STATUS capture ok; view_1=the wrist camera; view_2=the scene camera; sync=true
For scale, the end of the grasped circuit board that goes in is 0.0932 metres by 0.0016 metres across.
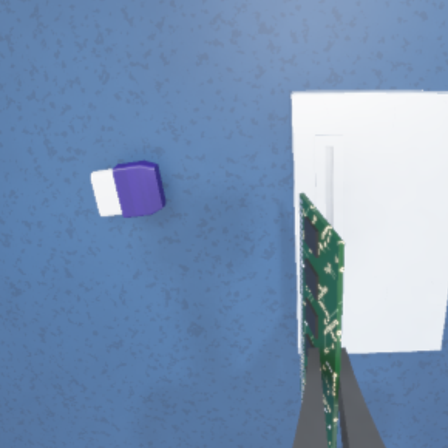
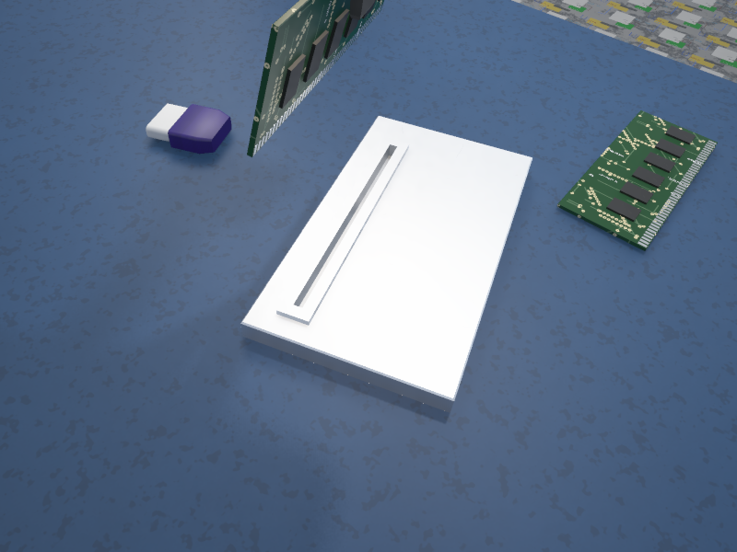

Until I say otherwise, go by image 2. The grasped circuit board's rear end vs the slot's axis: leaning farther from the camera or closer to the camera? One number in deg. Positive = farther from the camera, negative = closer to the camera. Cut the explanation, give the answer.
-6
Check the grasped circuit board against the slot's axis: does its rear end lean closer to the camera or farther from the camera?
Closer
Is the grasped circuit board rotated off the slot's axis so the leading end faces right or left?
Left
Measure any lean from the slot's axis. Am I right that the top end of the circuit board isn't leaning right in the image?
No
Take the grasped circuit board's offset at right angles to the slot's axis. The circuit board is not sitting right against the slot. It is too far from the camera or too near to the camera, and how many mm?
Too far from the camera, by 5.0 mm.
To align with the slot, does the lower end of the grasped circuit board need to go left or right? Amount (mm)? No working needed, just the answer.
Right, 10.6 mm
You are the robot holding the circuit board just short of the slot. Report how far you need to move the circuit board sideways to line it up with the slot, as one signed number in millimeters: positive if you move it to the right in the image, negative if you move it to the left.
+10.6 mm
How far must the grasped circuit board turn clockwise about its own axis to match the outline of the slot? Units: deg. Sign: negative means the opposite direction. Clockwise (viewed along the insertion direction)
-1
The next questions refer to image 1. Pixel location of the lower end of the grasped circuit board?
[302, 318]
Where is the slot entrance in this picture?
[329, 250]
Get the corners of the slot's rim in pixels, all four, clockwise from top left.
[325, 147], [333, 147], [332, 336], [325, 336]
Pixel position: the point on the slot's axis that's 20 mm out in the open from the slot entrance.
[331, 271]
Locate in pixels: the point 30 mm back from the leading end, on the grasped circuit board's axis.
[328, 370]
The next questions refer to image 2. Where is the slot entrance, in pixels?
[352, 215]
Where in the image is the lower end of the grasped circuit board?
[324, 72]
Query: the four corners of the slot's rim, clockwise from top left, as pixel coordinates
[389, 145], [396, 147], [303, 306], [293, 303]
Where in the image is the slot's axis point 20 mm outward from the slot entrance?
[354, 174]
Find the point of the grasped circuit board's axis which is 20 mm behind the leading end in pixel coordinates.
[341, 14]
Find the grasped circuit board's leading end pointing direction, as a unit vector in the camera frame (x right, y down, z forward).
[-0.30, 0.54, 0.79]
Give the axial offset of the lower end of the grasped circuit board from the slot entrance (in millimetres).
56.1 mm
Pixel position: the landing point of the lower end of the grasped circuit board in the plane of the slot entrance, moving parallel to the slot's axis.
[324, 205]
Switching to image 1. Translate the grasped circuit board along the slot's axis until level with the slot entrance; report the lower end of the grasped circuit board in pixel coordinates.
[303, 249]
